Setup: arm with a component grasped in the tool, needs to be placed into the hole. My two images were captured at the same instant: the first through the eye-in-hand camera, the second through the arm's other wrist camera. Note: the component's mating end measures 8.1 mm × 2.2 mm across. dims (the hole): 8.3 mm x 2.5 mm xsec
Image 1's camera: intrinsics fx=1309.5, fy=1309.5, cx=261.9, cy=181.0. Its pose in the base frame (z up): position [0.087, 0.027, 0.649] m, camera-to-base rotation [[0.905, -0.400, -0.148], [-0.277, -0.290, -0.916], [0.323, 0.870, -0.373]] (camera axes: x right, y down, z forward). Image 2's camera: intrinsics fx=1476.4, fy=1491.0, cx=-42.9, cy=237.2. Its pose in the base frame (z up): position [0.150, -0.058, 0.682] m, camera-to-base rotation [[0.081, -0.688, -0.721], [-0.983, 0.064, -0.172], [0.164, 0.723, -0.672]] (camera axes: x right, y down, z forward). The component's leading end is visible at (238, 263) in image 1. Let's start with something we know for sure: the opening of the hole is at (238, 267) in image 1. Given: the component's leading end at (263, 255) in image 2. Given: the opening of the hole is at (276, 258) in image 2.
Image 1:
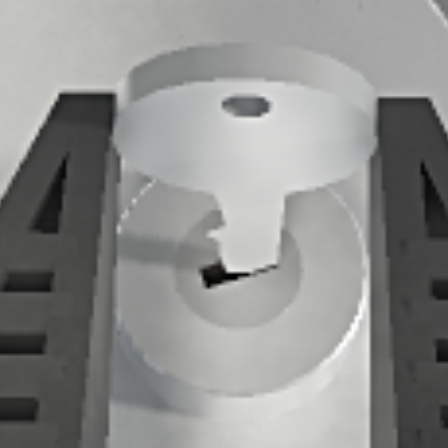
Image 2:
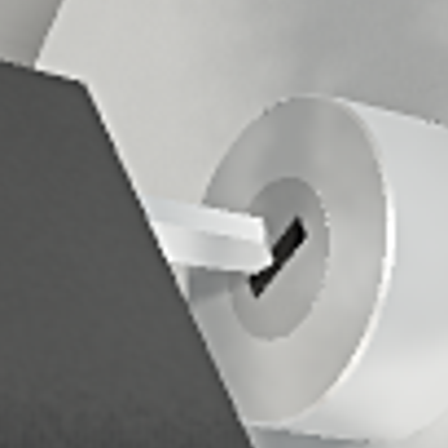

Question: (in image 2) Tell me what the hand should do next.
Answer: Twist the component 20 deg counterclockwise, as seen from its rear end. Then push it straight in.
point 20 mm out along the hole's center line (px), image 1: (242, 195)
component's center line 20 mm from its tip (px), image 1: (242, 189)
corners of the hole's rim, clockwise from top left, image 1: (198, 268), (270, 246), (278, 266), (205, 289)
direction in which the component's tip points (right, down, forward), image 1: [-0.03, 0.40, 0.91]
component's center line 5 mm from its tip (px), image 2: (214, 245)
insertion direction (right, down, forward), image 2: [0.90, 0.16, 0.40]
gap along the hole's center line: 1 mm
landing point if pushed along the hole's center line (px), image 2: (276, 258)
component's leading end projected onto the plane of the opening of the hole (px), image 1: (238, 267)
